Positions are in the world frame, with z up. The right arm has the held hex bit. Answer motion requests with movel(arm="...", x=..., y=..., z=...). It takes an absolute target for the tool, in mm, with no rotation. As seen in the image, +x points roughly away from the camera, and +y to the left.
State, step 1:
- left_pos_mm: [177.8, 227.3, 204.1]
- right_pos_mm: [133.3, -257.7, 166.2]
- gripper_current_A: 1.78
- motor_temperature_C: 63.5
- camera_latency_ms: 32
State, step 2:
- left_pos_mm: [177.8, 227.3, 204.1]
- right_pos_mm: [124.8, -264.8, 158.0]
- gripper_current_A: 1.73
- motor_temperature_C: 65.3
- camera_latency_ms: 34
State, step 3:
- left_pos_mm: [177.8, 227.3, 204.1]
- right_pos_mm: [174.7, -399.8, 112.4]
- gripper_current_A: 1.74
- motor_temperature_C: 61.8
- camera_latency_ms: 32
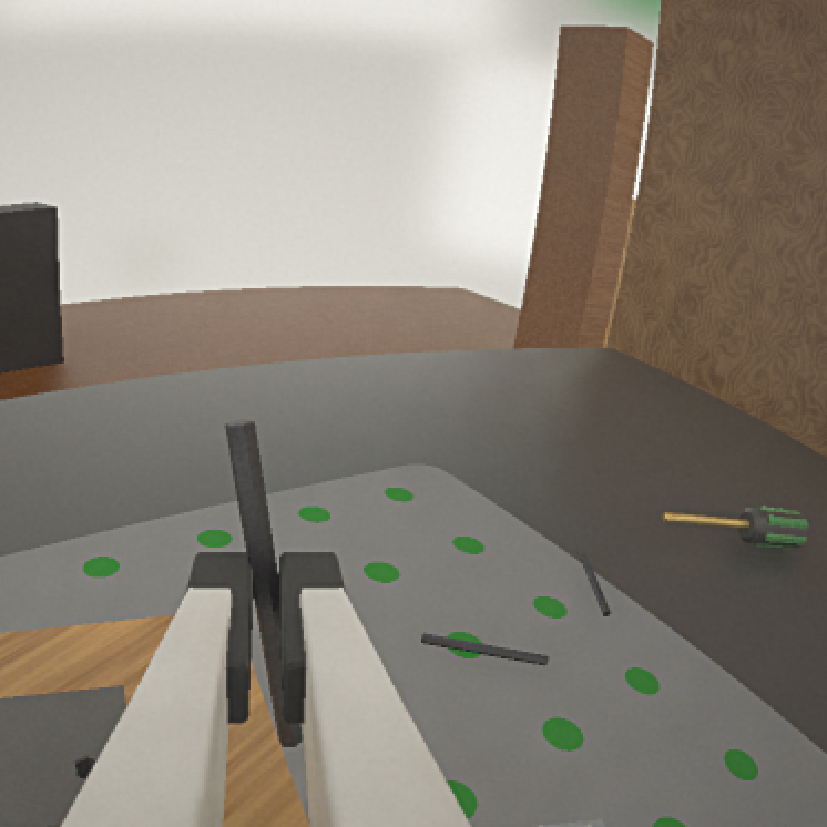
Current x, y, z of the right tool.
[174.7, -399.8, 112.4]
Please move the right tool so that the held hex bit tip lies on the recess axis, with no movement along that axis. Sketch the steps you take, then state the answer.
Now at [174.7, -399.8, 112.4]
Move by [-3.5, 33.3, 0.0]
x: 174.7 - 3.5 = 171.2
y: -399.8 + 33.3 = -366.5
z: 112.4 + 0.0 = 112.4
Final answer: movel(arm="right", x=171.2, y=-366.5, z=112.4)
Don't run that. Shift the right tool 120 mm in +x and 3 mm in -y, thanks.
movel(arm="right", x=294.7, y=-402.8, z=112.4)
